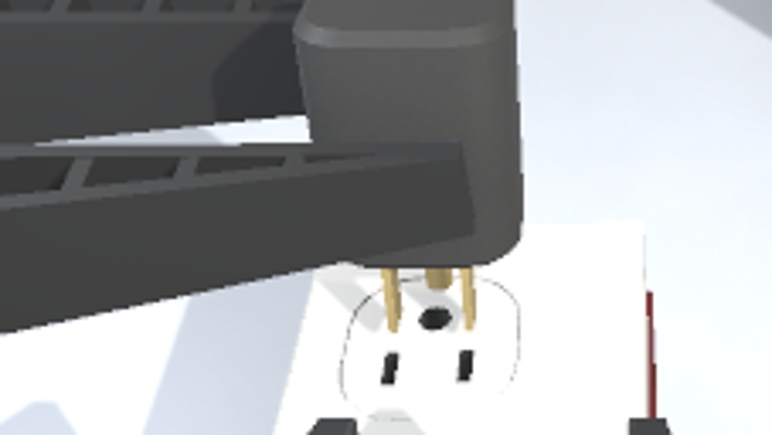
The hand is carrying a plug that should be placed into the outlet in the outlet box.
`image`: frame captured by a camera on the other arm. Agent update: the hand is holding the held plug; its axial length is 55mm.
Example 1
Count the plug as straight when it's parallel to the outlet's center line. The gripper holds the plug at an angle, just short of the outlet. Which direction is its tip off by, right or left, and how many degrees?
Left, 6 degrees
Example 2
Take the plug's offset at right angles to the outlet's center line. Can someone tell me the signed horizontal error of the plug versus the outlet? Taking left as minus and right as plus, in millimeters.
+2.5 mm
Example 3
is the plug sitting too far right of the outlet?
yes
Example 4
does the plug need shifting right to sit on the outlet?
no
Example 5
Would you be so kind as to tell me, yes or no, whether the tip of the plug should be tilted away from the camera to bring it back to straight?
Yes
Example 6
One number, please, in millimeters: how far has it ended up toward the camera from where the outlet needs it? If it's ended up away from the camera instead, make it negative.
-6.5 mm
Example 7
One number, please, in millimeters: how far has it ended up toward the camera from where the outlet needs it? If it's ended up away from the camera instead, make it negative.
-6.5 mm
